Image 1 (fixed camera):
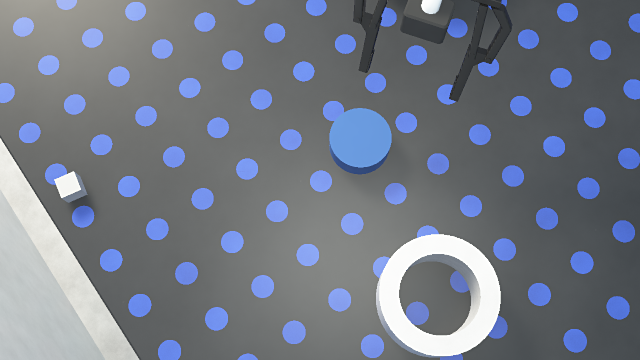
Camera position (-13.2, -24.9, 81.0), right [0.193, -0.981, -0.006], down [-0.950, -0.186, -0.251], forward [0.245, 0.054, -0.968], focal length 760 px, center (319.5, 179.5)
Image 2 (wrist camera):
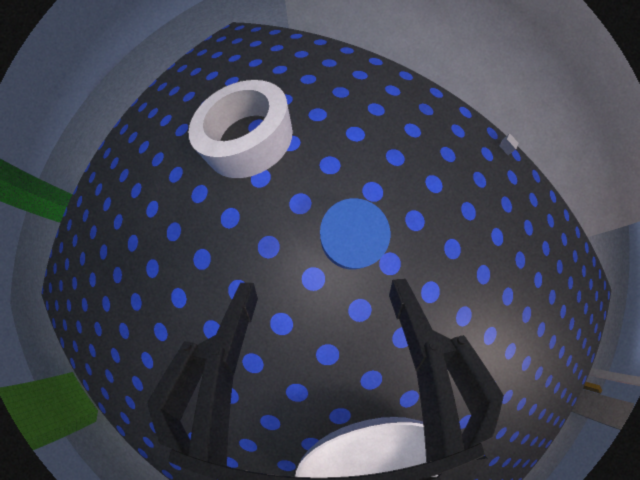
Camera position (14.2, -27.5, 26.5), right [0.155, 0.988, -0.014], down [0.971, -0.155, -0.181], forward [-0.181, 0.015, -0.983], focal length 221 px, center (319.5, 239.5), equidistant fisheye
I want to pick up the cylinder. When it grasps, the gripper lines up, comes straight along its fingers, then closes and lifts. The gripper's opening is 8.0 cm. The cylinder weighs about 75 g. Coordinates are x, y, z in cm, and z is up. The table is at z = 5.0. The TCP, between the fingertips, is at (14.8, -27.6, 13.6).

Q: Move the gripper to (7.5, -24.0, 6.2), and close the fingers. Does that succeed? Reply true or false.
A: true

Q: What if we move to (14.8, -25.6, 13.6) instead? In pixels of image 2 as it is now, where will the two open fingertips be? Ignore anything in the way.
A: (288, 286) and (420, 281)

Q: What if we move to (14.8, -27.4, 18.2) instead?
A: (225, 294) and (427, 289)

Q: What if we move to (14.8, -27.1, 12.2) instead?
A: (269, 289) and (391, 285)
